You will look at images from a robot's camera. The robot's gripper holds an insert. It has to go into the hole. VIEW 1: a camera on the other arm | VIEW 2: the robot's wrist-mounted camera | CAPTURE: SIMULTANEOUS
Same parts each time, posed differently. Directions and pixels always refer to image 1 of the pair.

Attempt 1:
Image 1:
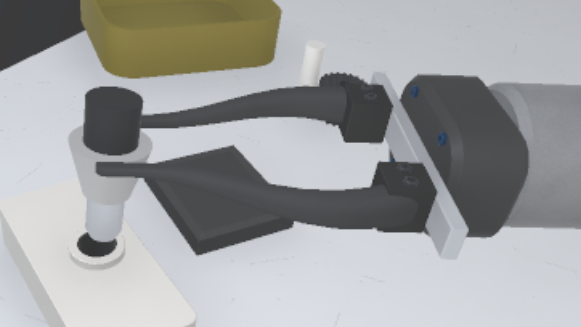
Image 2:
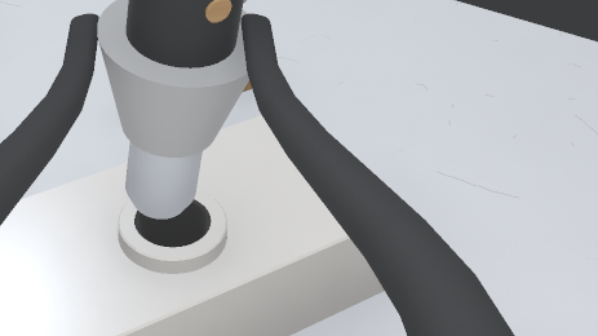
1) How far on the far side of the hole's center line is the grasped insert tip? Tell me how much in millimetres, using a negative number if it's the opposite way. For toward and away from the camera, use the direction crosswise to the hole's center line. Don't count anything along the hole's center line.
-3
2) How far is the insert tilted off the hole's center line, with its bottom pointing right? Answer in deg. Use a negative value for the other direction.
-5
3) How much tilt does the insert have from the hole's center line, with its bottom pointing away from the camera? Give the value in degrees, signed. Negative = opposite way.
-6
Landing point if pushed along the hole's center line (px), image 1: (103, 248)

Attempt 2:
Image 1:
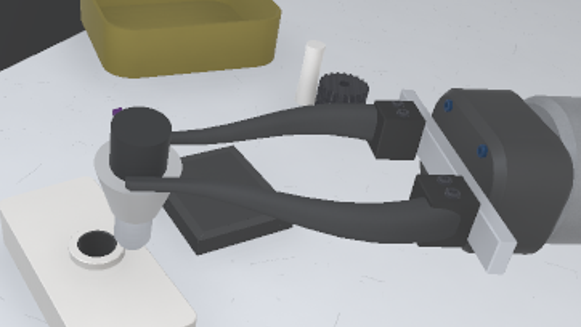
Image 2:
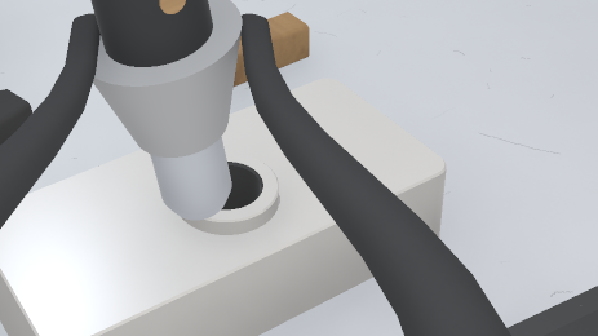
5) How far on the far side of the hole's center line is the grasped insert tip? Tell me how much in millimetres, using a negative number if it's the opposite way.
-7
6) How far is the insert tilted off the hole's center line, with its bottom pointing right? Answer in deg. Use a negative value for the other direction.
-2
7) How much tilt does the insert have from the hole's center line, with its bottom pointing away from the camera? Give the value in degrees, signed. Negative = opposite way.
8
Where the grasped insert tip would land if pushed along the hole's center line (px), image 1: (131, 254)

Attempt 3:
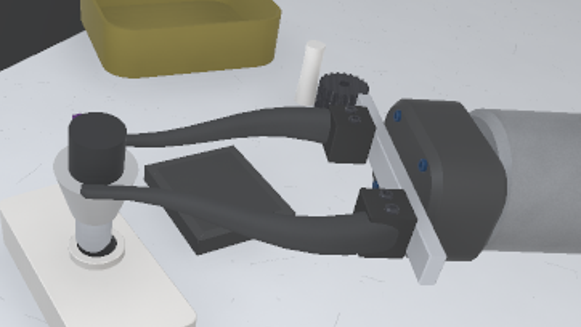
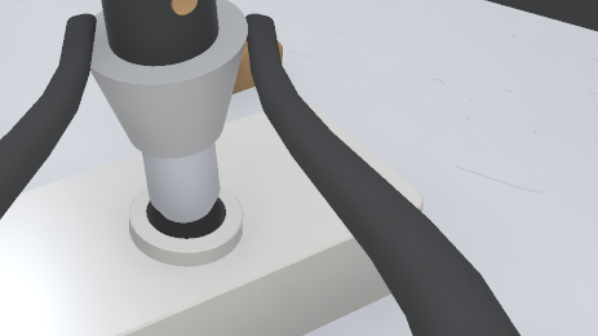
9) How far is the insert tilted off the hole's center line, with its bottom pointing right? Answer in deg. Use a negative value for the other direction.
-3
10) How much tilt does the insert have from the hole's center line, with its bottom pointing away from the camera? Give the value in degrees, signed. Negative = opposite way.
6
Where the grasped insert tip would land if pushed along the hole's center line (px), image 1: (93, 243)

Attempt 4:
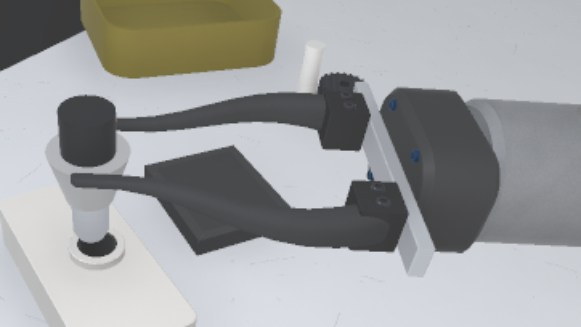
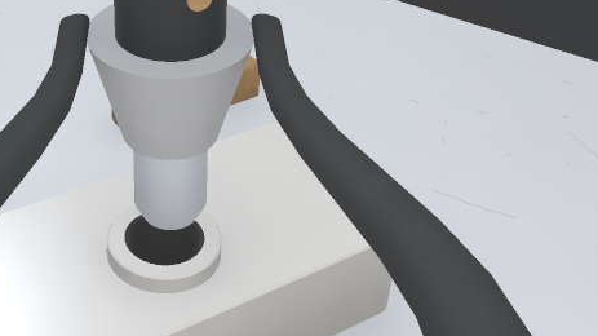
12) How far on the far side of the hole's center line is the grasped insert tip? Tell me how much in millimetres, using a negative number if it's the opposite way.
1
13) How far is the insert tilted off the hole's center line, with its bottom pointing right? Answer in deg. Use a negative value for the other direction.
0
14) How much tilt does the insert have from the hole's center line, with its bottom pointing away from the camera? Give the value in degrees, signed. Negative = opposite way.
2
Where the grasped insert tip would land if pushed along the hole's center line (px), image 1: (91, 241)

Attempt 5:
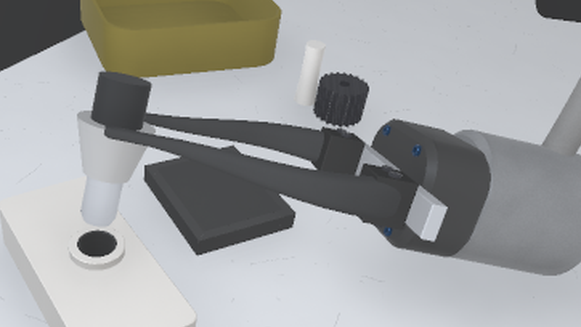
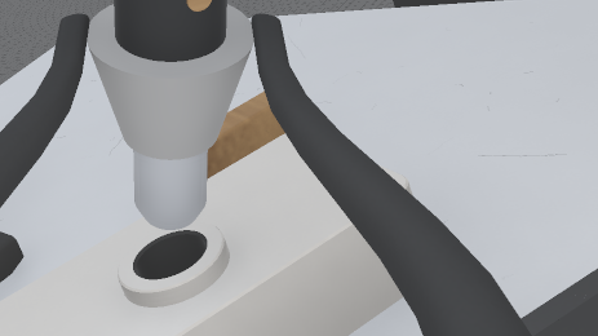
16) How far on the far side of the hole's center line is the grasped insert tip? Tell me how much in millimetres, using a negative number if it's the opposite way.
4
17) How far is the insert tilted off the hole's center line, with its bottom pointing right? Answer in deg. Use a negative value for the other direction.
-12
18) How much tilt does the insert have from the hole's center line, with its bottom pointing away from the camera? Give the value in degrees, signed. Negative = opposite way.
-19
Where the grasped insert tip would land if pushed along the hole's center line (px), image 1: (97, 237)
